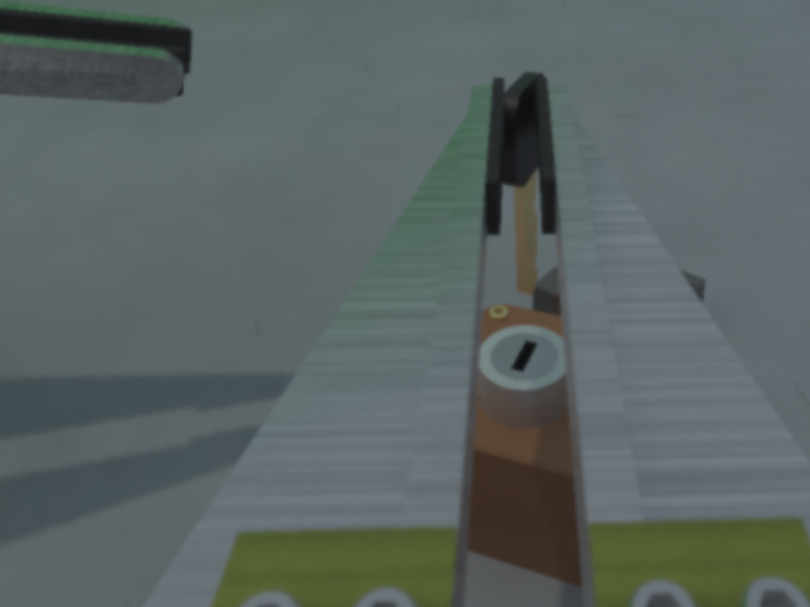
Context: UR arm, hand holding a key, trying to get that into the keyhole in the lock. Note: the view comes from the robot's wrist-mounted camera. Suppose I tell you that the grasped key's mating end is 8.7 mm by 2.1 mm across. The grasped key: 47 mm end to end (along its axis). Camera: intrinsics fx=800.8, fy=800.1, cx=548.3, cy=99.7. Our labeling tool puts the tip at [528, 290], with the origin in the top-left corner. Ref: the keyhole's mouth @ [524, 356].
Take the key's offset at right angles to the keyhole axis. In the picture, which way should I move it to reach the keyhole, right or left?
left
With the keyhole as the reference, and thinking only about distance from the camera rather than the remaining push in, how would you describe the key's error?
Further from the camera than the target
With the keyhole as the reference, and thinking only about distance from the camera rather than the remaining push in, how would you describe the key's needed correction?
Closer to the camera
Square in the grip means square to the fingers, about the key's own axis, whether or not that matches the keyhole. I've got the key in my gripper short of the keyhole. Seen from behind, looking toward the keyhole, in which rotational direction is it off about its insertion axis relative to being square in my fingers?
Clockwise
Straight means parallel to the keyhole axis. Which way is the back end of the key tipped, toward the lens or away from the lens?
Away from the lens
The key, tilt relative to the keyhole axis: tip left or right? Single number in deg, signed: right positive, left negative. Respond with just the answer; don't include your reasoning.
1
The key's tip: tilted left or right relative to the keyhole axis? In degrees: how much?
right, 1°
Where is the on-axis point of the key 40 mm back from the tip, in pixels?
[524, 113]
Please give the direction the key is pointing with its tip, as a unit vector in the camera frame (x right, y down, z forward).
[0.01, 0.93, 0.36]
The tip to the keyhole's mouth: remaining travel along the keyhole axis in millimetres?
16 mm
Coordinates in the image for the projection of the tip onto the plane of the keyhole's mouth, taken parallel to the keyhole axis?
[528, 351]
